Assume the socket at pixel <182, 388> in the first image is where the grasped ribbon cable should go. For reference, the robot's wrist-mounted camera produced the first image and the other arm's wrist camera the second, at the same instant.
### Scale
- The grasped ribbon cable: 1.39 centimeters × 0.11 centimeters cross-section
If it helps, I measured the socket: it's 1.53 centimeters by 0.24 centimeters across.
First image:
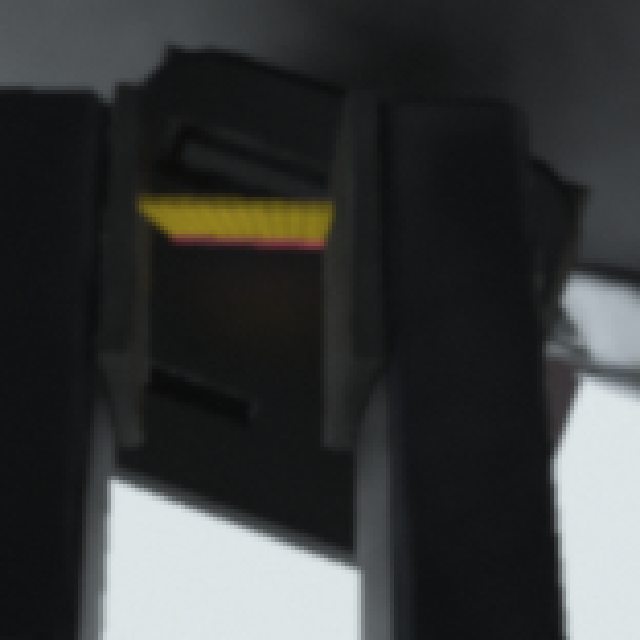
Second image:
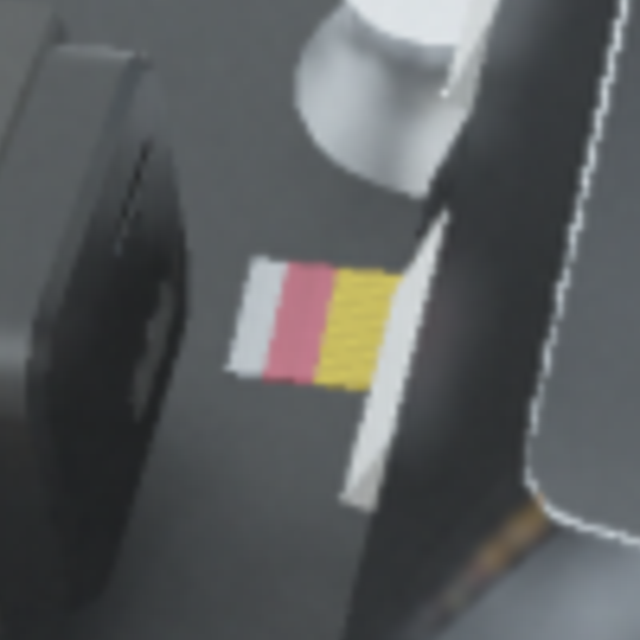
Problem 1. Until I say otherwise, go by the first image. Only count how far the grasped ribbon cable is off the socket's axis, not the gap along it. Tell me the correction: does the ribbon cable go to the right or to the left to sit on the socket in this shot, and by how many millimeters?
To the left, 7.8 millimeters
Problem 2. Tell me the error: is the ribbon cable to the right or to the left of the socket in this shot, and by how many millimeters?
To the right, 7.8 millimeters
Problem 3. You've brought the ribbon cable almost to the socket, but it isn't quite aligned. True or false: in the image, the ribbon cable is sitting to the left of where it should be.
False
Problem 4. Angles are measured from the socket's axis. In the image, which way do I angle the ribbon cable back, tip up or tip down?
Tip down
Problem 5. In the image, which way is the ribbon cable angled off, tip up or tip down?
Tip up
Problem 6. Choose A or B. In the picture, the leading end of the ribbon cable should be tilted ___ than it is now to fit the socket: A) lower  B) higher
A
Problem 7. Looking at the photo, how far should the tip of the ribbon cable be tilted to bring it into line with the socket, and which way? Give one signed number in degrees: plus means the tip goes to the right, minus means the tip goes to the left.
2°
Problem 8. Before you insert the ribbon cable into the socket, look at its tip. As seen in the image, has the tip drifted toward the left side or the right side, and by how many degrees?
The left side, 2 degrees
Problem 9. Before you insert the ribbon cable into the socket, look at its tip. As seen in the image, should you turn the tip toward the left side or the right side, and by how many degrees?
The right side, 2 degrees
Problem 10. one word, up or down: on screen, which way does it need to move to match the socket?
down
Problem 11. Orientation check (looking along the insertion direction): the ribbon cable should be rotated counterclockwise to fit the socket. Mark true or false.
False
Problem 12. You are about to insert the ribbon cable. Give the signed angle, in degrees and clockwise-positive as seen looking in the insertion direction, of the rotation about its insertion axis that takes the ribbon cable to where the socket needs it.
+17°
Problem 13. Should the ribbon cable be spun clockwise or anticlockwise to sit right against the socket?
clockwise
